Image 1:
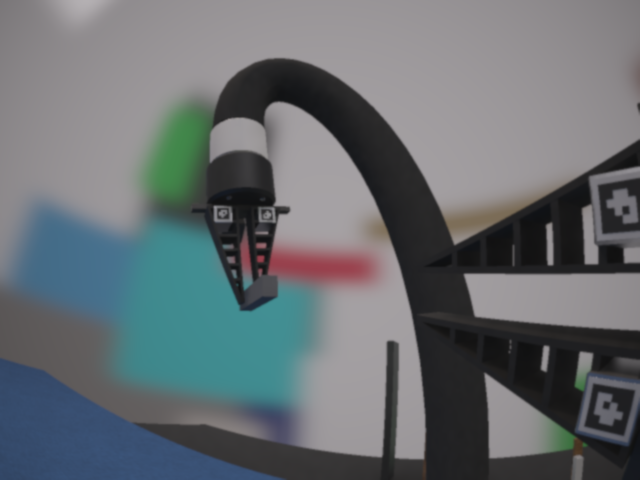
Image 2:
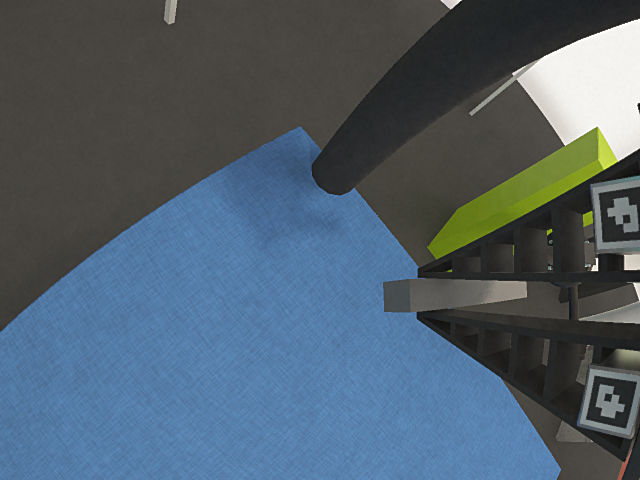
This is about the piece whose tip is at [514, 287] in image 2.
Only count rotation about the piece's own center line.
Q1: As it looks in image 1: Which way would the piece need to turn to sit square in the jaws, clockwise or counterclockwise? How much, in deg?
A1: 6° counterclockwise

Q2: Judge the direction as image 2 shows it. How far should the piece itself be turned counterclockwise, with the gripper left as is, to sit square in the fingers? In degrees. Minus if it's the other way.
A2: -6

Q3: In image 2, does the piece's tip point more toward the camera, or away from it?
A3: Away

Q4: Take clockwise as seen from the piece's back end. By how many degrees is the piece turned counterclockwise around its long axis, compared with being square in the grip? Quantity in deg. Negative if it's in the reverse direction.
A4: 6
